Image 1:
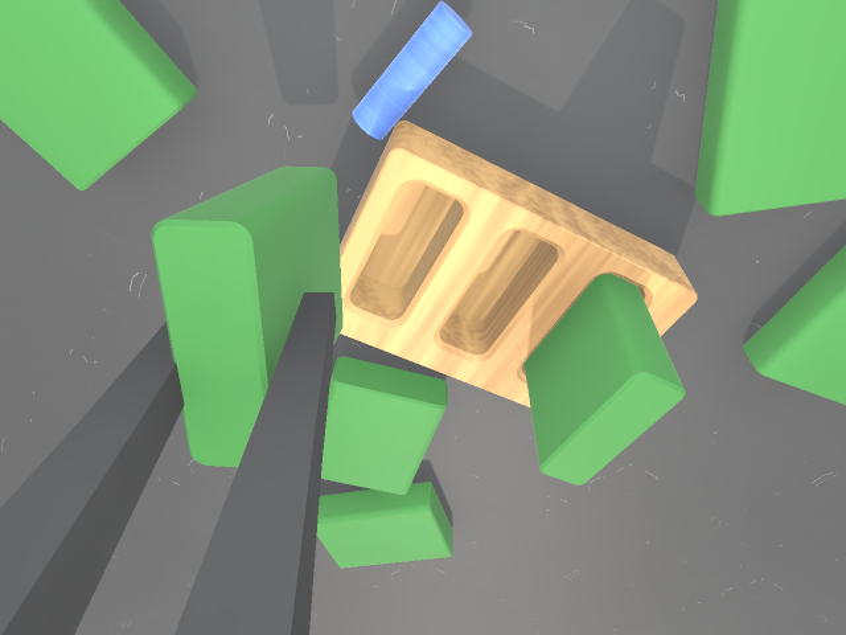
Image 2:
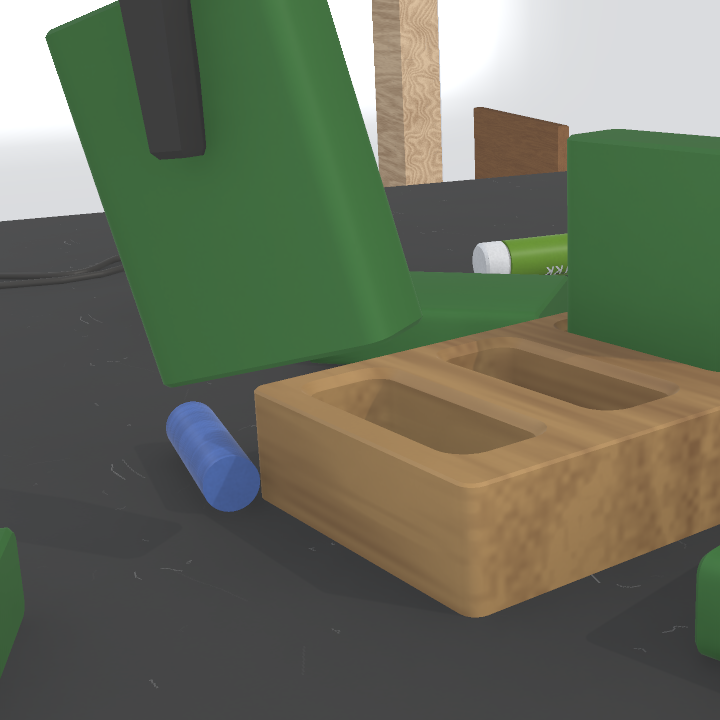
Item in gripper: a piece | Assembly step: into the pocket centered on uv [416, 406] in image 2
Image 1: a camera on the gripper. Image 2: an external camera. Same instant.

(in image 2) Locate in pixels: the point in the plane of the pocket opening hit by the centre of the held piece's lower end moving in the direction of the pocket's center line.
(296, 440)

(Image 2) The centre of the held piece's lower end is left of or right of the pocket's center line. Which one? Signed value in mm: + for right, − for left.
-23

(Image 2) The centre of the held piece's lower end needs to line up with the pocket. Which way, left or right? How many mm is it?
23 mm right

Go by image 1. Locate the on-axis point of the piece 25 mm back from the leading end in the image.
(285, 281)

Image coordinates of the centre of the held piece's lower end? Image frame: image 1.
(311, 254)

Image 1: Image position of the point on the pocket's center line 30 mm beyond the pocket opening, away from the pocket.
(395, 316)

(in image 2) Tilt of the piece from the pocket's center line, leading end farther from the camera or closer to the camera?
closer

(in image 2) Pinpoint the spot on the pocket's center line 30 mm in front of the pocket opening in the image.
(410, 258)

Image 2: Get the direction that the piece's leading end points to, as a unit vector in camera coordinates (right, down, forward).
[0.29, 0.94, 0.17]

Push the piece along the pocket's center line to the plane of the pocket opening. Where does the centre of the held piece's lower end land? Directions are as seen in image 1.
(321, 227)

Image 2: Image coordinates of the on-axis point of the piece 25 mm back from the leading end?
(248, 224)

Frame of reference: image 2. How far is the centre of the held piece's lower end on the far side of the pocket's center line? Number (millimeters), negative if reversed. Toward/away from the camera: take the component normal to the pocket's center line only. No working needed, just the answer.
-16

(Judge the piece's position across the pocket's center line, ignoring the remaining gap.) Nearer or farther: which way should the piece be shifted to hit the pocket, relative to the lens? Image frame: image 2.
Farther

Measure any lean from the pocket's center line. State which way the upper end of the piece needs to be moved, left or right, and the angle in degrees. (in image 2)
Right, 14 degrees

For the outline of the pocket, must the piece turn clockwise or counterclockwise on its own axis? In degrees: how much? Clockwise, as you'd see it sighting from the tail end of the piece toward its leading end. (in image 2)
26° clockwise

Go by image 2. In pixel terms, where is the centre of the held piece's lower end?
(290, 355)

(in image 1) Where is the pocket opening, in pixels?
(402, 260)

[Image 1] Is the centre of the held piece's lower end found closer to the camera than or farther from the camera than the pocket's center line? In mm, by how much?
5 mm closer

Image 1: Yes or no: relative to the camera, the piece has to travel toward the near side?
No
